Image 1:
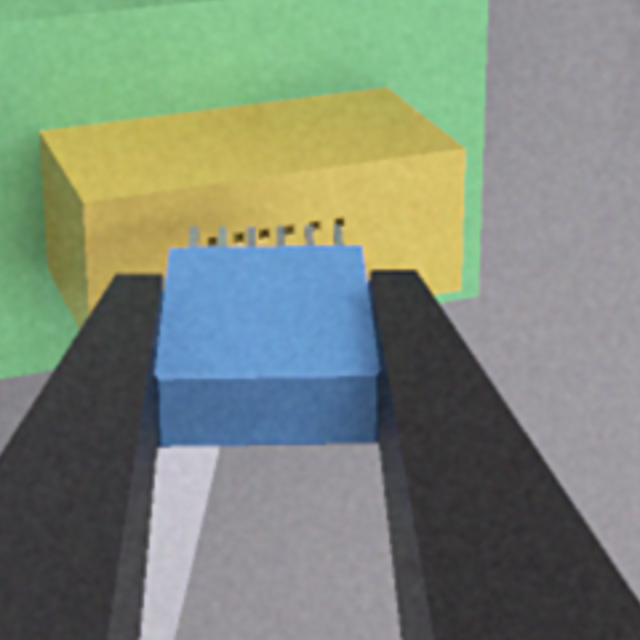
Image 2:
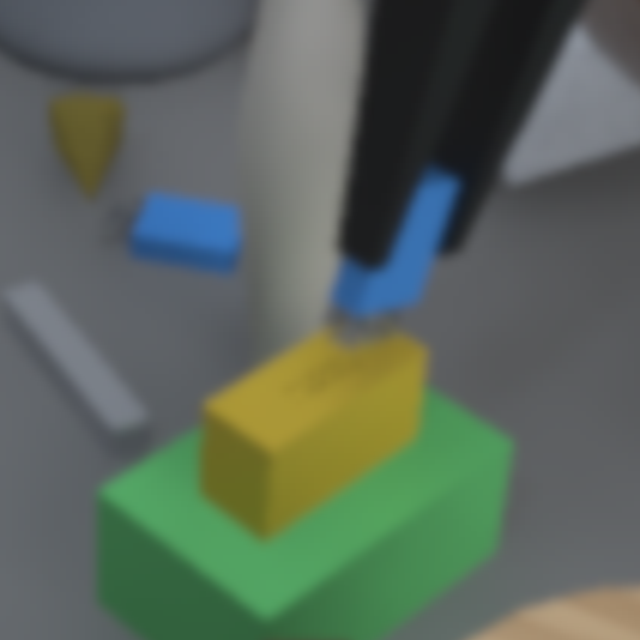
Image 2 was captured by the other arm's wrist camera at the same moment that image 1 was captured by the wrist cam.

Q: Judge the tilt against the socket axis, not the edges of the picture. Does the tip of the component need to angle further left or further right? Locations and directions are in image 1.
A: Further left
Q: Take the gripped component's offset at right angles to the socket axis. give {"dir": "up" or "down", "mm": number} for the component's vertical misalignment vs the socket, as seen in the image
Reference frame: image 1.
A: {"dir": "up", "mm": 4.2}
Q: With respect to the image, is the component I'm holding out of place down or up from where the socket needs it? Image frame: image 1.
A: up
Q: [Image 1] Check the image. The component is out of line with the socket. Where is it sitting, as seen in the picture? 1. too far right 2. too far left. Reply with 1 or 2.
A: 2
